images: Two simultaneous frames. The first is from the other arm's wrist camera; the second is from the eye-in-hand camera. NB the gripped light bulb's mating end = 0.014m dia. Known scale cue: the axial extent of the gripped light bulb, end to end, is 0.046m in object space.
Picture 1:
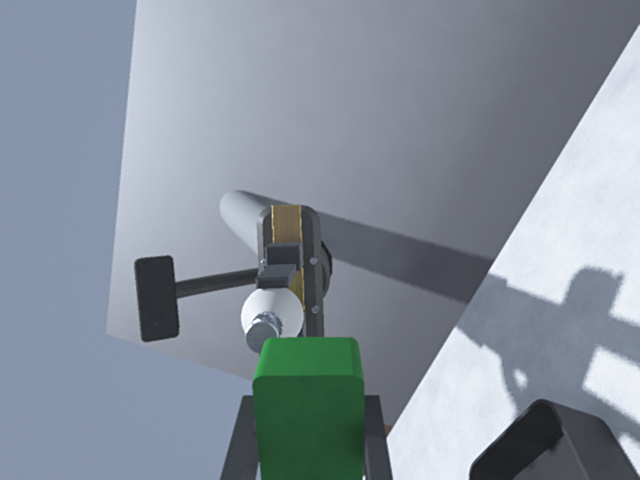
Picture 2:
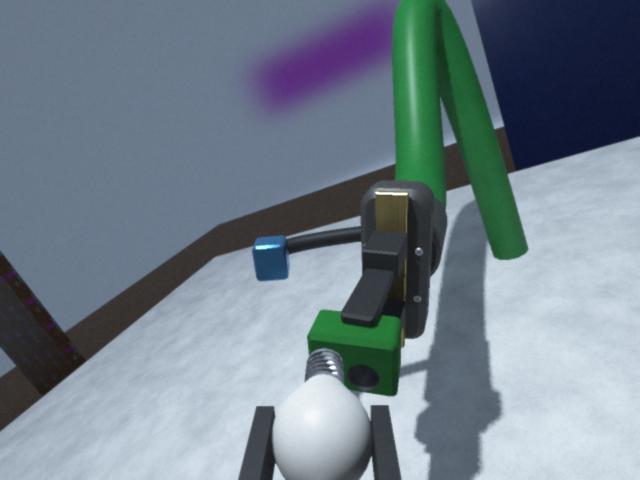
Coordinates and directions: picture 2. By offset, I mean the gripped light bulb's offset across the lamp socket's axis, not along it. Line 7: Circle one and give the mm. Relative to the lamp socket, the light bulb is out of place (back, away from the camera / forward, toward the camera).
Forward, toward the camera, 21.9 mm
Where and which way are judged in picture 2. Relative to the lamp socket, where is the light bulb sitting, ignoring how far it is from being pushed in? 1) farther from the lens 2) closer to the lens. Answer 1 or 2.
2
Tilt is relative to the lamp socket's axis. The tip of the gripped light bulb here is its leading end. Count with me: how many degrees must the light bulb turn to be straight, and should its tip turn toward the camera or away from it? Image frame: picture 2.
5 degrees, toward the camera.
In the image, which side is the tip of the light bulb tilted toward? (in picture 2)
Left
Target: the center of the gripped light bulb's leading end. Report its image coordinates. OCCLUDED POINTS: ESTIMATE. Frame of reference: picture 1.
(261, 337)
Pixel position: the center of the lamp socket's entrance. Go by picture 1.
(326, 398)
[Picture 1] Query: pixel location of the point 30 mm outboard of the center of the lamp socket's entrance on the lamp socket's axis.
(326, 347)
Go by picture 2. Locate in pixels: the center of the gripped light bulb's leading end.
(324, 362)
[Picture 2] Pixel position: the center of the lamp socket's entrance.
(363, 377)
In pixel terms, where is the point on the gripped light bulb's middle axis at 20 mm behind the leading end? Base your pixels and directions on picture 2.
(323, 405)
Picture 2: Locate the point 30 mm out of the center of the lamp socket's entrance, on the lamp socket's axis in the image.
(349, 435)
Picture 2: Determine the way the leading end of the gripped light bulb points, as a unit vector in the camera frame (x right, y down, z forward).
[0.04, -0.37, 0.93]
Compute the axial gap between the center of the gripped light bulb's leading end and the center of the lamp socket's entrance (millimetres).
21.6 mm
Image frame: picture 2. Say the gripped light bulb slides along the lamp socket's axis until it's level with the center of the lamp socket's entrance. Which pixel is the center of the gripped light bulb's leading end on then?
(338, 327)
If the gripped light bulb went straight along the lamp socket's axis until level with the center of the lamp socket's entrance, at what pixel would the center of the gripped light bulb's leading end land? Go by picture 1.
(250, 373)
